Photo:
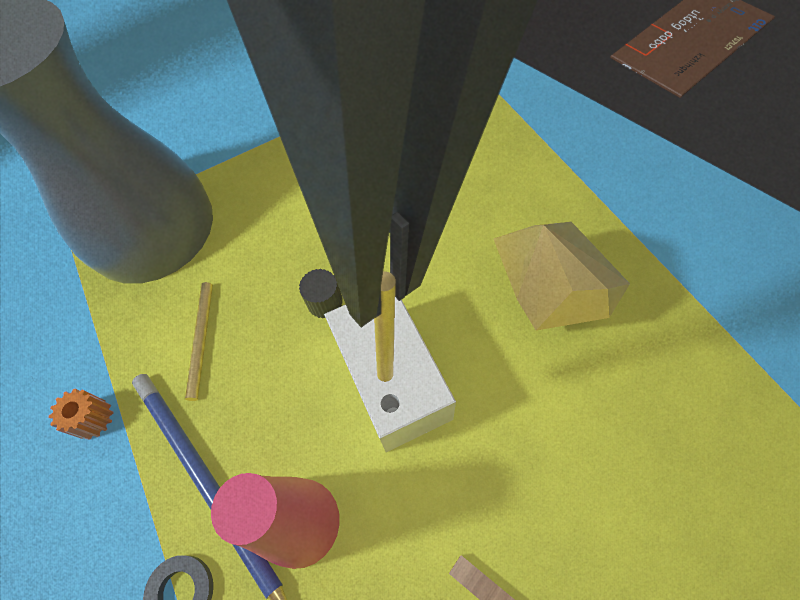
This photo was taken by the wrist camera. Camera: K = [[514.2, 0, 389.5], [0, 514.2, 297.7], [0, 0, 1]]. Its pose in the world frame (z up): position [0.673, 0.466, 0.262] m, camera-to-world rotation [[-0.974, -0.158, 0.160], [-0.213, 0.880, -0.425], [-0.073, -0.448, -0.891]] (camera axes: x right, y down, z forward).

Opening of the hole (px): (390, 403)
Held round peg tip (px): (385, 374)
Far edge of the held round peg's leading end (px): (383, 366)
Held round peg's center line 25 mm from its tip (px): (384, 347)
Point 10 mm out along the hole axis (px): (388, 397)
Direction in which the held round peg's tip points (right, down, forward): [0.00, 0.50, 0.87]
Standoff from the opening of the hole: 34 mm
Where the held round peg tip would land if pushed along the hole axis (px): (391, 397)
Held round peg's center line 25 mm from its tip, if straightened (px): (379, 351)
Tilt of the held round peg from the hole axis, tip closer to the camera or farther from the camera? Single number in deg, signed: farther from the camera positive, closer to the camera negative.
-2
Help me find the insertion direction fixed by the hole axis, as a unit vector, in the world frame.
[0.00, 0.00, -1.00]
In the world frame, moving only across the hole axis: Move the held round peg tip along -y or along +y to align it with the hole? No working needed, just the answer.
+y
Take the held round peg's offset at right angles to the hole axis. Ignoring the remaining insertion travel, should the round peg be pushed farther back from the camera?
No.
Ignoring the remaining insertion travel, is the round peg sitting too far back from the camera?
Yes.
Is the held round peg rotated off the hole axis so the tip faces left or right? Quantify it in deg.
5 degrees left
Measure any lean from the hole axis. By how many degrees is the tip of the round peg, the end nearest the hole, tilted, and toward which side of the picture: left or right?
5° to the left
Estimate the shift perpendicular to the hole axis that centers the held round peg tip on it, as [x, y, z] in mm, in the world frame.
[0.0, 2.6, 0.0]
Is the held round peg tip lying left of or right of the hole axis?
Right
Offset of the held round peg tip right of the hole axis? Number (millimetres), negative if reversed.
1
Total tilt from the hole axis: 6 degrees
